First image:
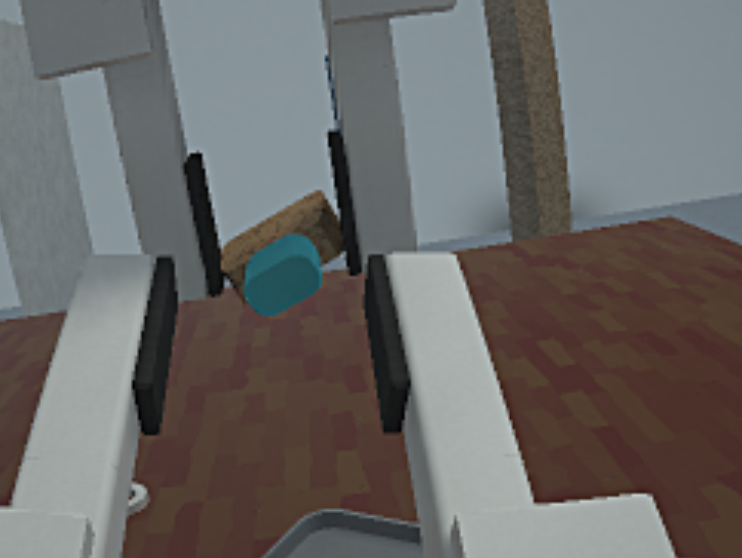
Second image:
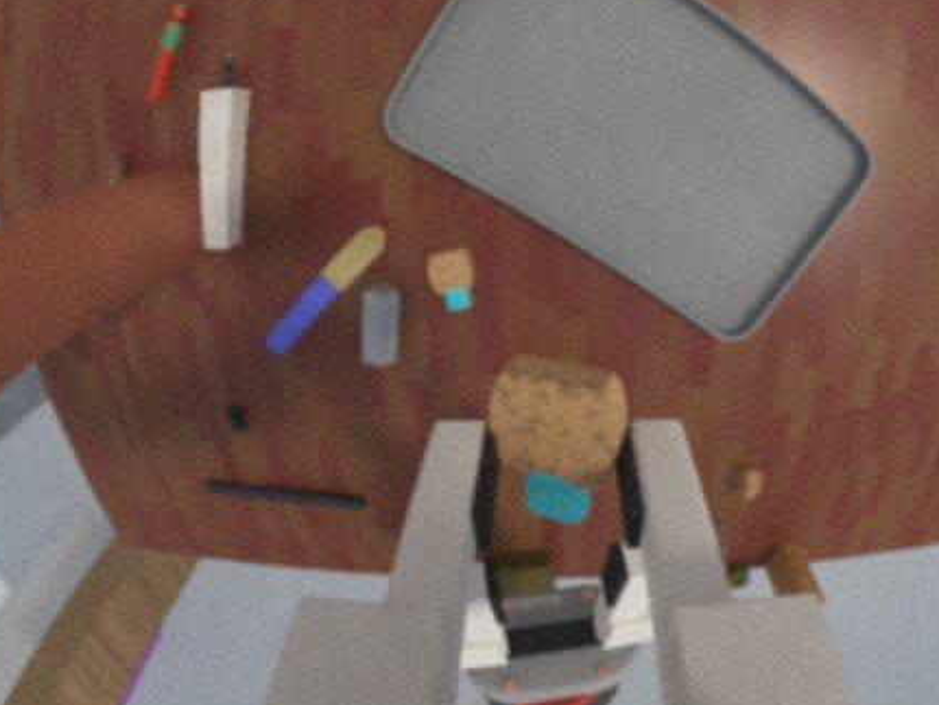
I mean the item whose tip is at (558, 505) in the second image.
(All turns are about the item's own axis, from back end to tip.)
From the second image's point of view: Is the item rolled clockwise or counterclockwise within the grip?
clockwise
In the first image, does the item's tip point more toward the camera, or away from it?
toward
